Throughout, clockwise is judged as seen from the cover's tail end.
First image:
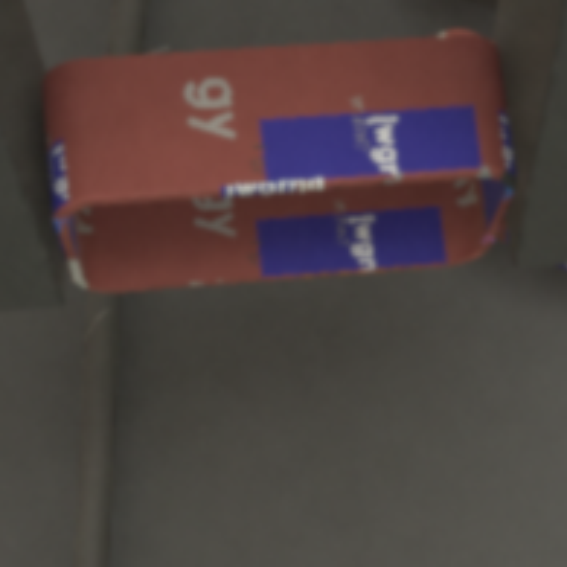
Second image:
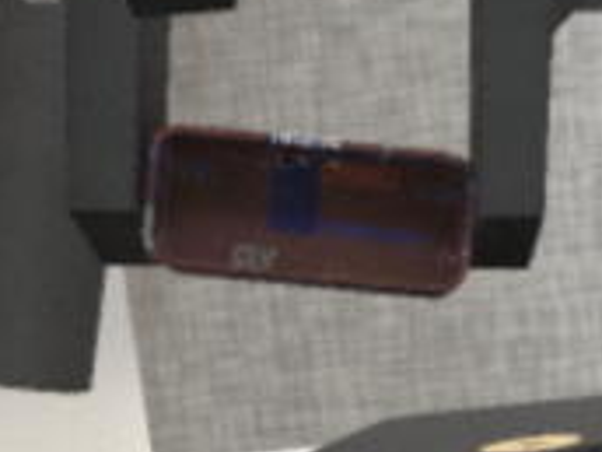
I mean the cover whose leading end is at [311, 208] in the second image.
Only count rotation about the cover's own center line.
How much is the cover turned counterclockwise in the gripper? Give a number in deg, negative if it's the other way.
+5

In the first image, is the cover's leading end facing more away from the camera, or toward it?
toward
